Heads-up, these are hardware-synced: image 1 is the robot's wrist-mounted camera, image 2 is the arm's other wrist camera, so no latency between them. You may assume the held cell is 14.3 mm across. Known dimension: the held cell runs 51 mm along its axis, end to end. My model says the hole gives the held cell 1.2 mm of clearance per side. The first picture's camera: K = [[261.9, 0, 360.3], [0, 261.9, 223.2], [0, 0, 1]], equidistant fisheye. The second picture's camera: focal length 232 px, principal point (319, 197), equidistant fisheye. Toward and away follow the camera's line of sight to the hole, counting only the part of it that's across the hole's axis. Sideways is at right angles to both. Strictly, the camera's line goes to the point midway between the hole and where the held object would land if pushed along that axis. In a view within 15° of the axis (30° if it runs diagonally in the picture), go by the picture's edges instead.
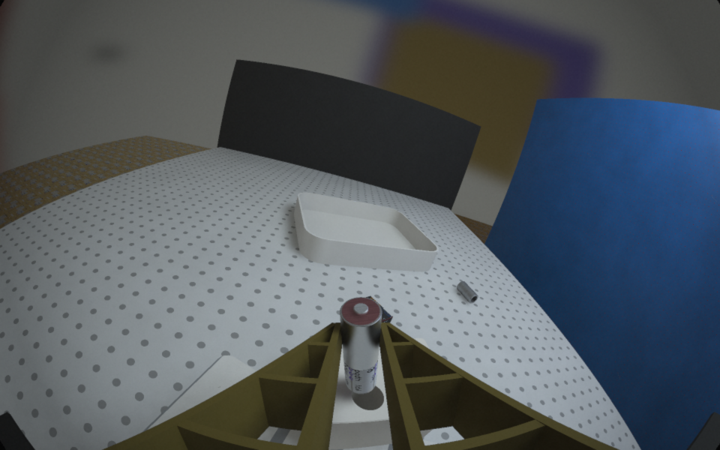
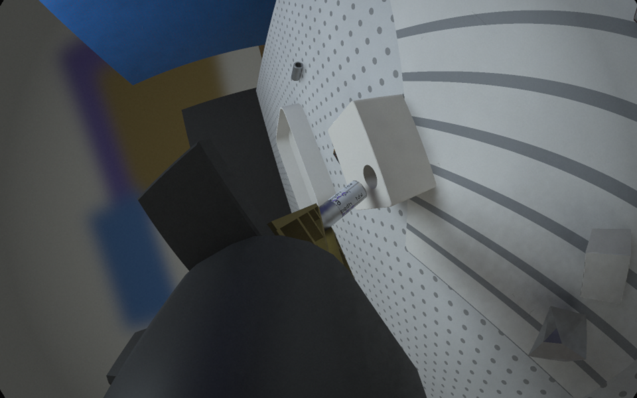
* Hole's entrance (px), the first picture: (368, 396)
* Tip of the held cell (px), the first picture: (360, 381)
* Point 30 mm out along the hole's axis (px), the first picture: (389, 361)
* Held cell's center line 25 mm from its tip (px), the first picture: (360, 352)
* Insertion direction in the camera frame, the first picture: [-0.28, 0.90, 0.35]
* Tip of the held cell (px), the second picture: (359, 189)
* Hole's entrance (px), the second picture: (370, 176)
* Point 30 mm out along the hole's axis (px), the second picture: (329, 190)
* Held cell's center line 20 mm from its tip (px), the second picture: (337, 206)
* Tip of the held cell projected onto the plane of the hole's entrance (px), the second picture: (370, 185)
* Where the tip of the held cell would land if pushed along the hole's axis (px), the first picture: (356, 390)
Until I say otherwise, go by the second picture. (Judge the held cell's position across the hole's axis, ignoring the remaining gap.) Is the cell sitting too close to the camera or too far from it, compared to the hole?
Too far
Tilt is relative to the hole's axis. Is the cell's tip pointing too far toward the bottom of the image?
No
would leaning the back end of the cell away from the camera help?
yes
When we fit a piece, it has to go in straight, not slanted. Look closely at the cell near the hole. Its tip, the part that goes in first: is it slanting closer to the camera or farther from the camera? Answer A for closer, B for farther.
B
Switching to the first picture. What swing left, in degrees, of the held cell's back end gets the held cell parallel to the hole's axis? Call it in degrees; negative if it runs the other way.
-12
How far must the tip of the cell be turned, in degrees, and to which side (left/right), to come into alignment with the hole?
12 degrees, left
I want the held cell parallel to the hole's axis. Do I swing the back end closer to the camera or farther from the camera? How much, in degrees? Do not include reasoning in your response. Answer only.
12 degrees farther
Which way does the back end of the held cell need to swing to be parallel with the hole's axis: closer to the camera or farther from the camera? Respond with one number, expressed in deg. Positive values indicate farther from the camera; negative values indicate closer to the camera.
12
